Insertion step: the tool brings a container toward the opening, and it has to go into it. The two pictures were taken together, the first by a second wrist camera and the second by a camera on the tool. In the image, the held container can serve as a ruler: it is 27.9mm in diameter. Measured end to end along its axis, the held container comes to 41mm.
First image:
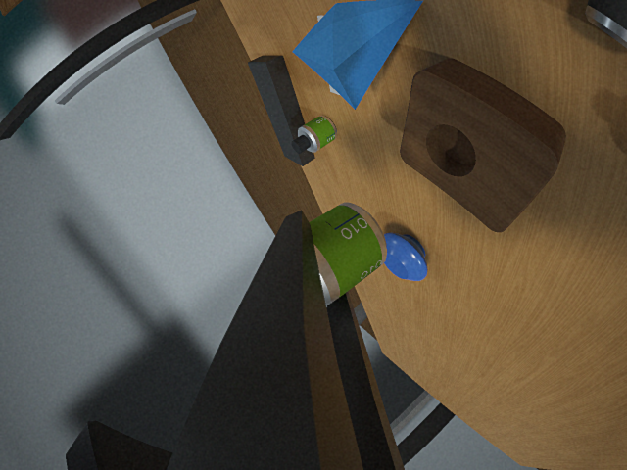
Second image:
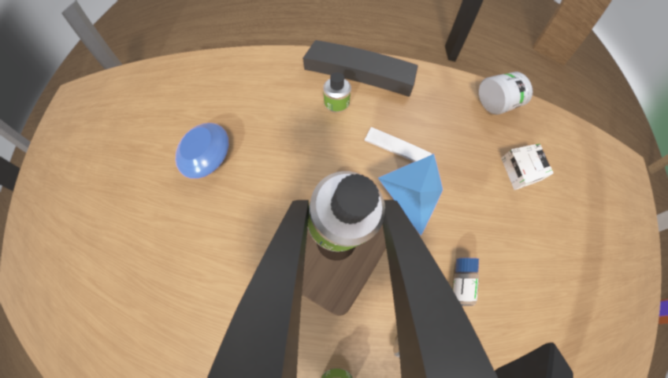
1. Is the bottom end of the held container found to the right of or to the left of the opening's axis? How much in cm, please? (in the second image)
Left, 0.02 cm
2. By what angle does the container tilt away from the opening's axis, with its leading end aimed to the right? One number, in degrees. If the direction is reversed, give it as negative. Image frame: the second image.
-9
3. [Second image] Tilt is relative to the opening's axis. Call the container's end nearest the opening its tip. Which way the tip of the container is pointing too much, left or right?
It points too much to the left.
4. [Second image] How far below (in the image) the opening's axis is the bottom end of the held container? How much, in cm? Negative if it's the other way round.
0.00
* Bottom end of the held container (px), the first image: (364, 232)
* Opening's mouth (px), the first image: (450, 151)
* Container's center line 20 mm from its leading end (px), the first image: (322, 260)
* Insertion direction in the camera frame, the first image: [0.75, -0.62, 0.24]
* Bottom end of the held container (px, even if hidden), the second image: (336, 222)
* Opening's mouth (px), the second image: (336, 240)
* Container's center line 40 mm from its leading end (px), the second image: (357, 195)
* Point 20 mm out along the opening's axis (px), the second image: (336, 236)
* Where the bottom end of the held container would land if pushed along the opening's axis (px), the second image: (336, 240)
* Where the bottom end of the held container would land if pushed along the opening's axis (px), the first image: (450, 151)
